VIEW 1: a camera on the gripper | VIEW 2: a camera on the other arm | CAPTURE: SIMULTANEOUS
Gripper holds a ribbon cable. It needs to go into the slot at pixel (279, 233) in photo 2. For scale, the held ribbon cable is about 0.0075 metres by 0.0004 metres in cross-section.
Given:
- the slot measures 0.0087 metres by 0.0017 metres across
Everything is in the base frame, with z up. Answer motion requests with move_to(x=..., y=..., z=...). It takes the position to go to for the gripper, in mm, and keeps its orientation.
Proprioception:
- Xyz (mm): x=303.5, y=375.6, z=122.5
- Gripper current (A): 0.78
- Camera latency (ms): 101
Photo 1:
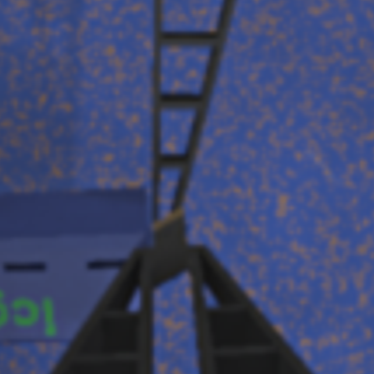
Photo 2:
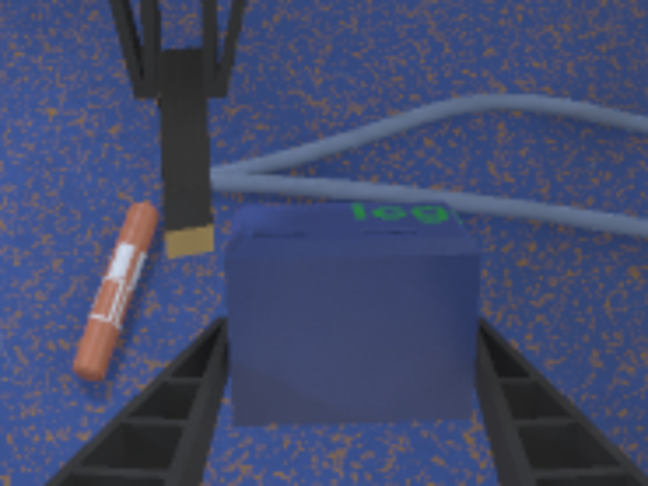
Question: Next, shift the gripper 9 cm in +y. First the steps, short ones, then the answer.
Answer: Now at x=303.5, y=375.6, z=122.5
Move by x=0.0, y=90.0, z=0.0
x: 303.5 + 0.0 = 303.5
y: 375.6 + 90.0 = 465.6
z: 122.5 + 0.0 = 122.5
Answer: move_to(x=303.5, y=465.6, z=122.5)
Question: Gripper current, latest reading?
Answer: 0.78 A
